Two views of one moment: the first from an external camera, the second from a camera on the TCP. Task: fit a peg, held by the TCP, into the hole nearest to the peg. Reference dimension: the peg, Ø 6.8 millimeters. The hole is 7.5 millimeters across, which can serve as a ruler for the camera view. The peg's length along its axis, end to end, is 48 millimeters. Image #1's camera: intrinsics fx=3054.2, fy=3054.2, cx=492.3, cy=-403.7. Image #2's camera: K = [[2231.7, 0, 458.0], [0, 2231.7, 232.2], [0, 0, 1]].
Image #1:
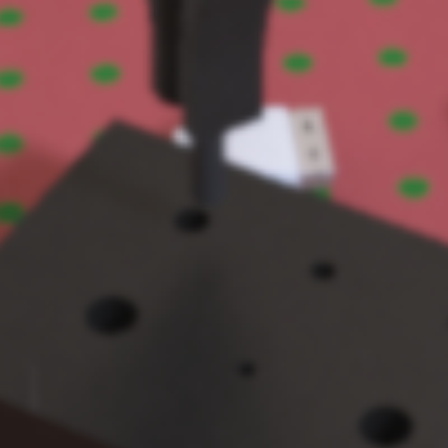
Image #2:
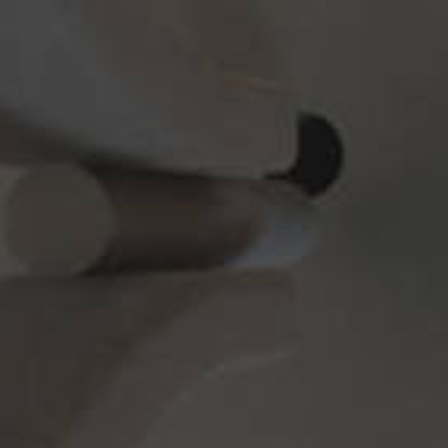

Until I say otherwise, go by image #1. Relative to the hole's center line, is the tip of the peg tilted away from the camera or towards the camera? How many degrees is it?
0°

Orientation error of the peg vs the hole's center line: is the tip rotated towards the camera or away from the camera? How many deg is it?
0°

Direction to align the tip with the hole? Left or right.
Left

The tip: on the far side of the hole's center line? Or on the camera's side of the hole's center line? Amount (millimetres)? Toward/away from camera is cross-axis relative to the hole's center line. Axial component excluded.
5 mm to the camera's side

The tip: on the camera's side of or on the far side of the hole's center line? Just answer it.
Camera's side

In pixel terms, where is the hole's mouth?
(191,220)

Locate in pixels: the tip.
(208,194)

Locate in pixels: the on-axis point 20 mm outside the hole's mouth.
(190,144)

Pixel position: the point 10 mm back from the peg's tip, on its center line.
(208,156)

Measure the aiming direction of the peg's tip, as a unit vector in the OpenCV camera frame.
[-0.04, 0.85, 0.52]

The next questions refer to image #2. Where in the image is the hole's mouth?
(300,155)

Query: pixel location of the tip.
(276,223)

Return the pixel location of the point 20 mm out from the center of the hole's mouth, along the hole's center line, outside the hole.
(232,146)

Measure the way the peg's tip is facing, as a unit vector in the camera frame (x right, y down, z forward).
[0.19, 0.00, 0.98]

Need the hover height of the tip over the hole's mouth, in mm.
11

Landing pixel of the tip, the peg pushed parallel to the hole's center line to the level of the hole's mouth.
(312,223)

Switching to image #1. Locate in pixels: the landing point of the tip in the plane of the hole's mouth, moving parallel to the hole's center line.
(209,236)
